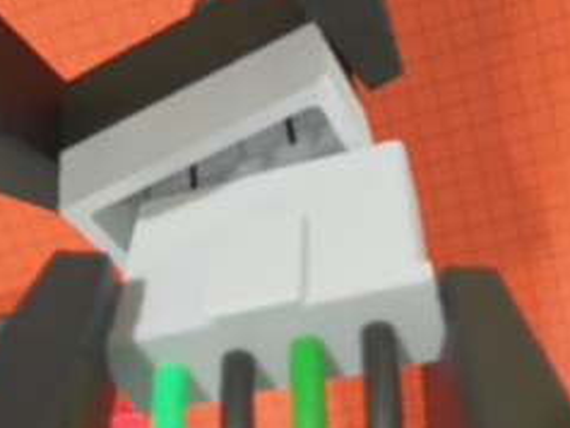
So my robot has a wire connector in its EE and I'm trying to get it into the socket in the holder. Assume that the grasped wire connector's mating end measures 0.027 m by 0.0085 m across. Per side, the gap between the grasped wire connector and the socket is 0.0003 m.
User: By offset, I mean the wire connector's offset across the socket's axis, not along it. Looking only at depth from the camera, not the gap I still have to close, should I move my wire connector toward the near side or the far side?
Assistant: Toward the far side.
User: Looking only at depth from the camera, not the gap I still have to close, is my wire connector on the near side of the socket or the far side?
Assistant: It's on the near side.
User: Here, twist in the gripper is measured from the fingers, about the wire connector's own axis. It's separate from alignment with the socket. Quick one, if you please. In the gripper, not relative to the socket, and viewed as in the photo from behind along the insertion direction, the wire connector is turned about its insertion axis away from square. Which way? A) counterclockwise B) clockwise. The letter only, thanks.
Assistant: A
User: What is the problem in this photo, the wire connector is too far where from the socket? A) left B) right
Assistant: B
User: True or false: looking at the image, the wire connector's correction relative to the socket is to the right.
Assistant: False
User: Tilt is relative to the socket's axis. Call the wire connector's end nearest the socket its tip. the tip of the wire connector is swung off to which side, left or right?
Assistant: right
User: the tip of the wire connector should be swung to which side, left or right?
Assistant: left
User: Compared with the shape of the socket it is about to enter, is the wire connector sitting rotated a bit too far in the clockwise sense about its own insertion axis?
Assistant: Yes
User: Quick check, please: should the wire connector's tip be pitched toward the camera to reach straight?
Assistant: Yes
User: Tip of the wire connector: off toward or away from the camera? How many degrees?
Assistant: Away, 9°
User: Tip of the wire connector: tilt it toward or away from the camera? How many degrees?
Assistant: Toward, 9°
